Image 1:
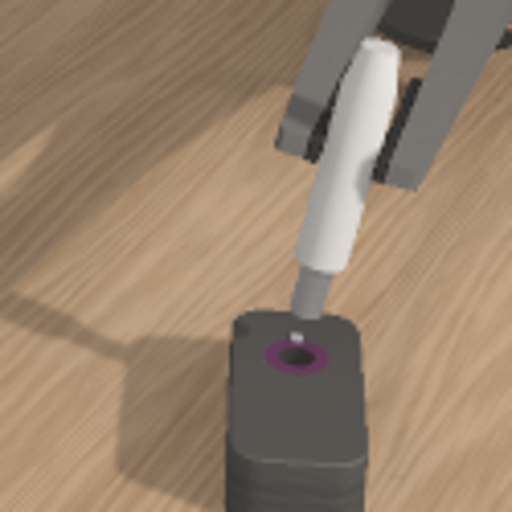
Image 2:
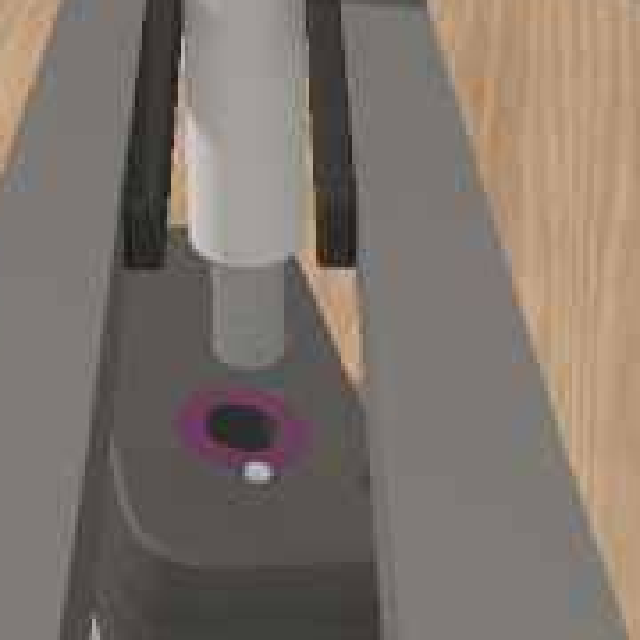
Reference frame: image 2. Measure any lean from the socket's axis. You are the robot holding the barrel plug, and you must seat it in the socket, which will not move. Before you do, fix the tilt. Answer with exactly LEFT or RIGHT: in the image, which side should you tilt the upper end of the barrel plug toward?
RIGHT
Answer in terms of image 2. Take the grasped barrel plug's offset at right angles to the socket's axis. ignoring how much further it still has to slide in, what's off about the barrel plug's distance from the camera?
it's too close
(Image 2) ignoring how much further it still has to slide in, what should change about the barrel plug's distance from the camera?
make it farther
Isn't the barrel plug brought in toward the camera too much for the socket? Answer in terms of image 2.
Yes
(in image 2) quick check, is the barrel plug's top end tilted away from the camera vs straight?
no
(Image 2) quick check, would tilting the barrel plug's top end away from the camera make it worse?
no
